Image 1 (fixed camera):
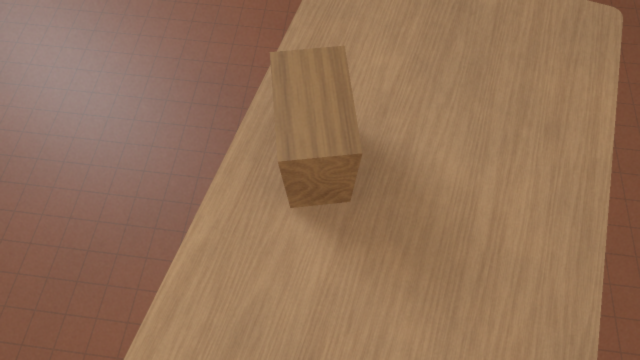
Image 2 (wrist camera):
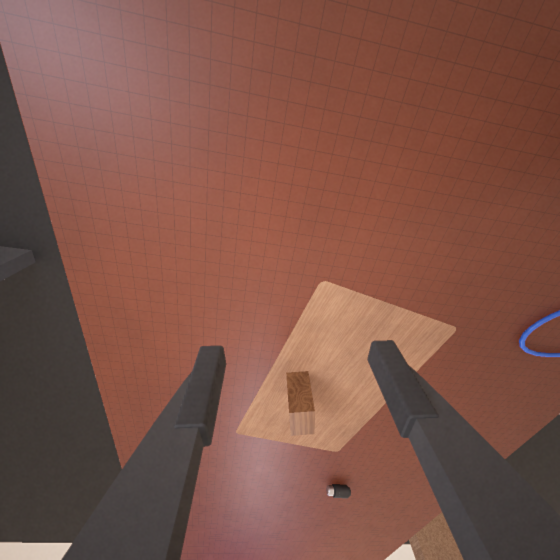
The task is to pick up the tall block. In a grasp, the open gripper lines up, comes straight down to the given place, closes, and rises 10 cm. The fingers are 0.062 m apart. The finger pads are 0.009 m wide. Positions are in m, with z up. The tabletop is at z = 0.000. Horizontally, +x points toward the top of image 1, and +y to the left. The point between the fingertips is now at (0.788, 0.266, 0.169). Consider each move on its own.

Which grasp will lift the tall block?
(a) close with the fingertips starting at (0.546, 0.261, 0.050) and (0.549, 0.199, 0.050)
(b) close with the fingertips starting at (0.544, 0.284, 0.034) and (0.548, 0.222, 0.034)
(a)

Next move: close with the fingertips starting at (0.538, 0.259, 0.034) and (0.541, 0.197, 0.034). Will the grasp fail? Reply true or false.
false

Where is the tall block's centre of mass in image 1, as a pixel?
(314, 135)
